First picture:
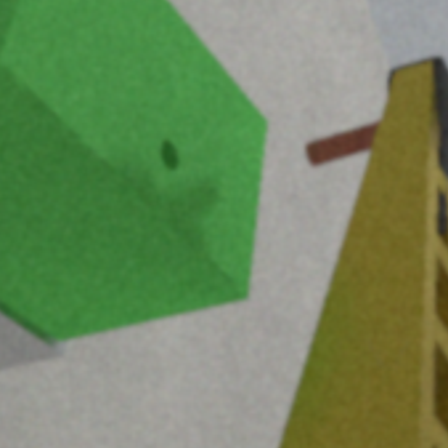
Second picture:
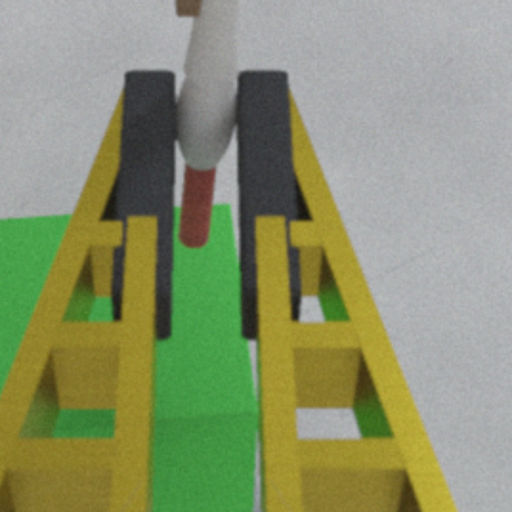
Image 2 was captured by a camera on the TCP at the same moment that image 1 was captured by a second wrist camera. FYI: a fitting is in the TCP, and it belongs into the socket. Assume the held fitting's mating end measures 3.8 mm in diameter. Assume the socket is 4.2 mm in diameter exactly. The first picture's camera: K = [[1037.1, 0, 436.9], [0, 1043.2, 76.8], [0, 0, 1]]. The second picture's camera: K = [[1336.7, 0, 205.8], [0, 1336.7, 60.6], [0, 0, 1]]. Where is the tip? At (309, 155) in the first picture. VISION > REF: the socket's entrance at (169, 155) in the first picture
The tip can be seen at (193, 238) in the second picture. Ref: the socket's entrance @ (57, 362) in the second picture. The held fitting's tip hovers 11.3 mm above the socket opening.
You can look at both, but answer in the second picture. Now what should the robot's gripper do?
Swing the fitting's tail end 5.4 degrees to the left and 7.4 degrees nearer to the camera, pivoting on its tip. Move the fitting 17.6 mm to the left and 8.6 mm nearer to the camera. Then guide it straight in.
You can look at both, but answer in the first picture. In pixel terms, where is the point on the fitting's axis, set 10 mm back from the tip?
(372, 135)
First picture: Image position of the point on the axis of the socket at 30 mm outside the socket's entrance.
(376, 99)
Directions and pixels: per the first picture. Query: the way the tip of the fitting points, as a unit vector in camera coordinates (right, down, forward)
[-0.95, 0.29, 0.11]
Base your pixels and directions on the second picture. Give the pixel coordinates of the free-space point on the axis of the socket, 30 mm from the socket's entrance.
(35, 206)
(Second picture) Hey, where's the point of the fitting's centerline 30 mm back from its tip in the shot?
(213, 39)
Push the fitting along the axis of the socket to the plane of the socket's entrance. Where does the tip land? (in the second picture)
(193, 292)
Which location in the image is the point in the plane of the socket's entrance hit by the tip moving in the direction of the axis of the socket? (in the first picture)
(241, 172)
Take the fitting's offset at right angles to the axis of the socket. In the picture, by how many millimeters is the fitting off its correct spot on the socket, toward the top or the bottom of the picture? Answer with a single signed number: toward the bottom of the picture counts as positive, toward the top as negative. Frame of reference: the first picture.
+5.0 mm
